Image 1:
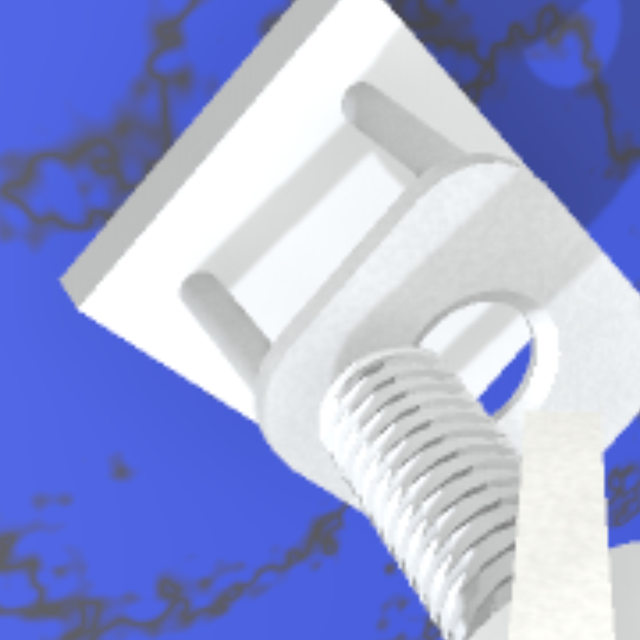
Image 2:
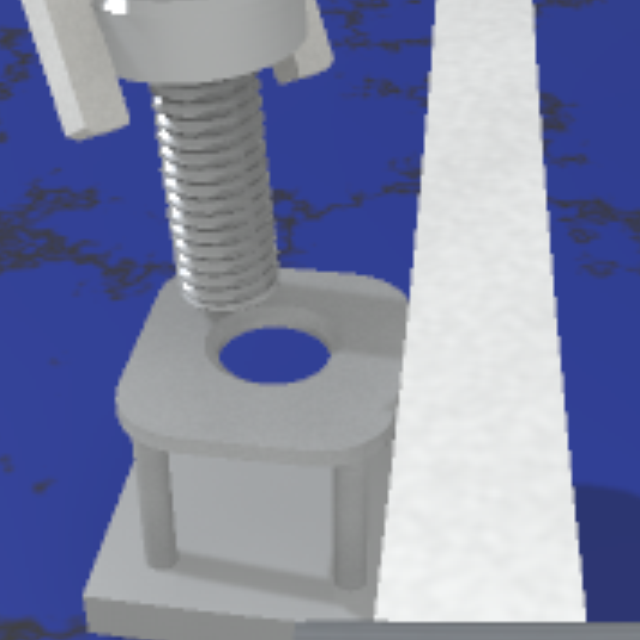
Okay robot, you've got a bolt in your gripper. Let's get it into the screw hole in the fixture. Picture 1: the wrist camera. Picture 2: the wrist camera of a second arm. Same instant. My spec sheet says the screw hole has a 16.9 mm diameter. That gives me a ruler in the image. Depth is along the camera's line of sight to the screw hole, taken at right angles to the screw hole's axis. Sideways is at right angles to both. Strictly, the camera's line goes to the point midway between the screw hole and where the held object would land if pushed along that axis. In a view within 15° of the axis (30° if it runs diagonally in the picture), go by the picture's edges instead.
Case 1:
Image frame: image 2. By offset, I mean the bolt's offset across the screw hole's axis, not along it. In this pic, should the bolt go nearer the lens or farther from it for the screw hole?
Nearer
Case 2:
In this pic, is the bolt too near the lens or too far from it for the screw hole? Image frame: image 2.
Too far
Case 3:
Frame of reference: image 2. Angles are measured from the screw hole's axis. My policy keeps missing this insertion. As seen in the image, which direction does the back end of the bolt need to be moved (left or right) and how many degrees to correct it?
Right, 5 degrees
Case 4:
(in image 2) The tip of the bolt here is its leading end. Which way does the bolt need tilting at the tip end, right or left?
Left
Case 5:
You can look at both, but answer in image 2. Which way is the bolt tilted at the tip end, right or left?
Right
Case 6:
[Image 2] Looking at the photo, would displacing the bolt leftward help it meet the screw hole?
No
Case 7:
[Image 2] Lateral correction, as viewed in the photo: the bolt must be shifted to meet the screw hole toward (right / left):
Right
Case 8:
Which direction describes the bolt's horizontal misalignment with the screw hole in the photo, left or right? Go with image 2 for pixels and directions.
Left
